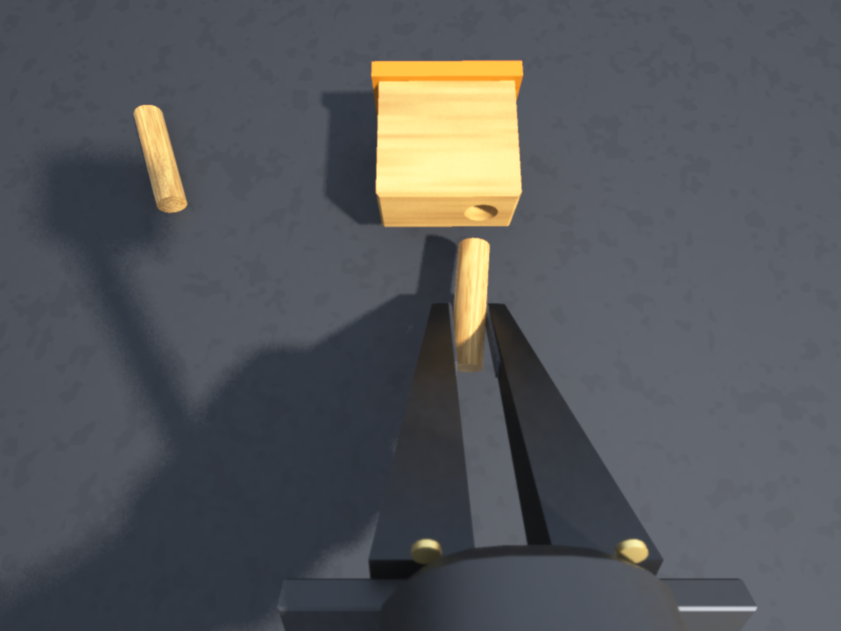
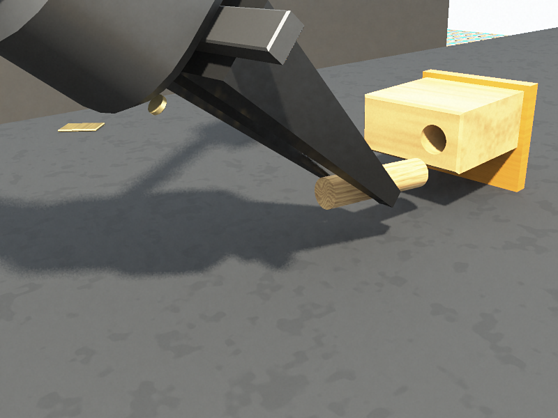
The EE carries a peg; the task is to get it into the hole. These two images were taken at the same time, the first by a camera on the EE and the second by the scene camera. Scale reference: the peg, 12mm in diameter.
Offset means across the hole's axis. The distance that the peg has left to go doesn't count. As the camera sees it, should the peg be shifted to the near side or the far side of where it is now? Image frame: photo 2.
the near side

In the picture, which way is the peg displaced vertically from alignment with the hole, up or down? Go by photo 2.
Down

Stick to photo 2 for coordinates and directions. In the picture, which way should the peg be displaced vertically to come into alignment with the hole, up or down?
Up

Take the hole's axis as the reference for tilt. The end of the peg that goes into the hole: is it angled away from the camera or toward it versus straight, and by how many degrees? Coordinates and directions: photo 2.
Toward the camera, 2°

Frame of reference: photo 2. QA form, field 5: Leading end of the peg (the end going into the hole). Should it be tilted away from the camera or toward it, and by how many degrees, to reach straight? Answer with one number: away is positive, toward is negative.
2°

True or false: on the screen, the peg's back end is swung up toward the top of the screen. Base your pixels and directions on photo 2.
True

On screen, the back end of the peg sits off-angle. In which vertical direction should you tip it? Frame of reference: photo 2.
Down

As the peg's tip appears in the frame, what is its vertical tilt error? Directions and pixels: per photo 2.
Tip tilted down
